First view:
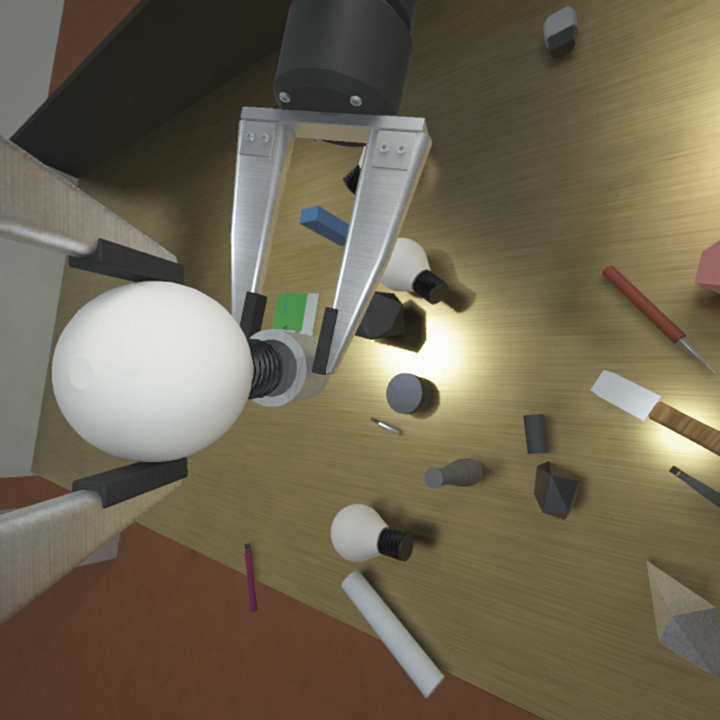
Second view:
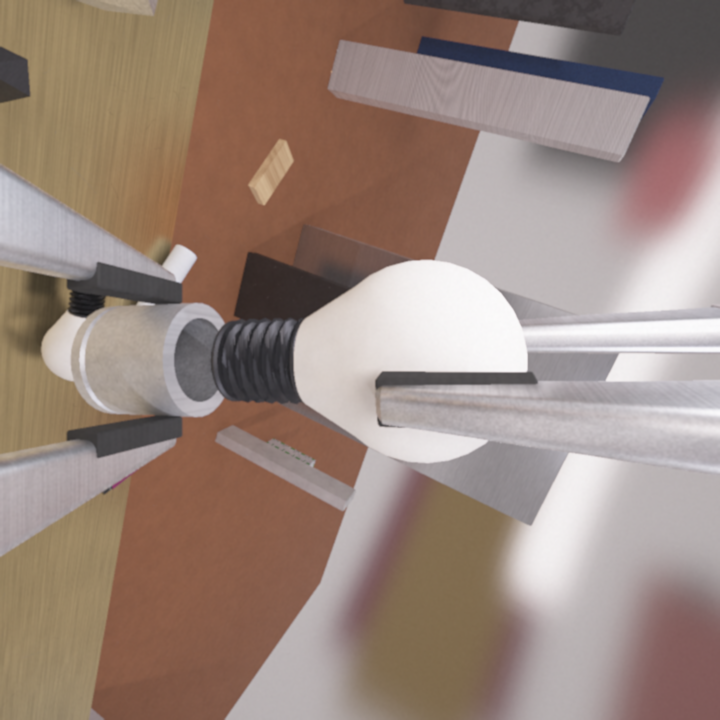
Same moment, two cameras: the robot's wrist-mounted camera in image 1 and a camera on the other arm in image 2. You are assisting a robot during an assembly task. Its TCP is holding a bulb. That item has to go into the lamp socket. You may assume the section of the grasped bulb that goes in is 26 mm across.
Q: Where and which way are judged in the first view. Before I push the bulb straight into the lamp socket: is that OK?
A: Yes. It's lined up and straight, so push it straight in.
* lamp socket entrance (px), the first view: [270, 368]
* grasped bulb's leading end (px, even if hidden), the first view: [258, 368]
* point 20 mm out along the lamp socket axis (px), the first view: [247, 368]
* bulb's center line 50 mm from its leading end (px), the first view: [179, 370]
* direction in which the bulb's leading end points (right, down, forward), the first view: [0.28, 0.00, 0.96]
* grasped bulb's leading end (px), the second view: [233, 360]
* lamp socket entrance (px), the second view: [202, 360]
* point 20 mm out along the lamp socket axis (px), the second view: [259, 360]
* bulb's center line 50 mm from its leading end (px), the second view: [391, 361]
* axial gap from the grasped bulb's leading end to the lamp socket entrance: 10.9 mm
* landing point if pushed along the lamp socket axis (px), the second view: [202, 360]
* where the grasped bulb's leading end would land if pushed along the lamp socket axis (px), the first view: [270, 368]
